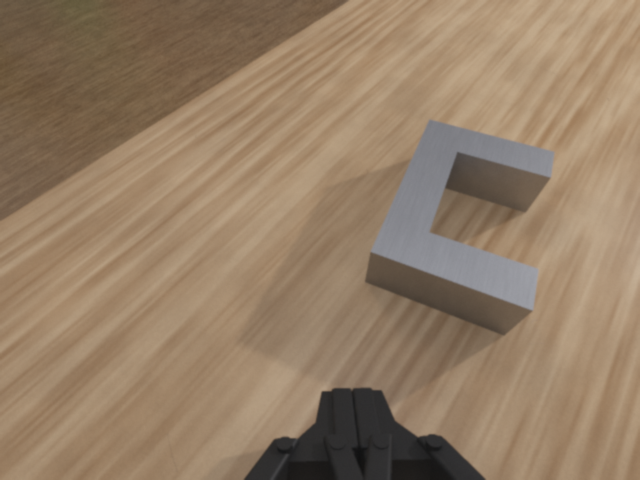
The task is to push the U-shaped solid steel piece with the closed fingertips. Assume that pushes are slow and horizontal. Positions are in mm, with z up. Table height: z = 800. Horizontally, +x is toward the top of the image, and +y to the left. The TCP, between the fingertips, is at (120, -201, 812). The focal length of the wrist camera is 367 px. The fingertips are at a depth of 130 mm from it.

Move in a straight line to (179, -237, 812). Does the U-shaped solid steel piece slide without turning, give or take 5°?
Yes.

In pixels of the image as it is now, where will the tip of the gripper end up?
(425, 258)

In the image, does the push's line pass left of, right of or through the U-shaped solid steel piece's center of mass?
Through it

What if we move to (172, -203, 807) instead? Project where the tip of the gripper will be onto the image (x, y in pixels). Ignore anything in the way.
(349, 279)

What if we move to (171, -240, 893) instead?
(515, 119)
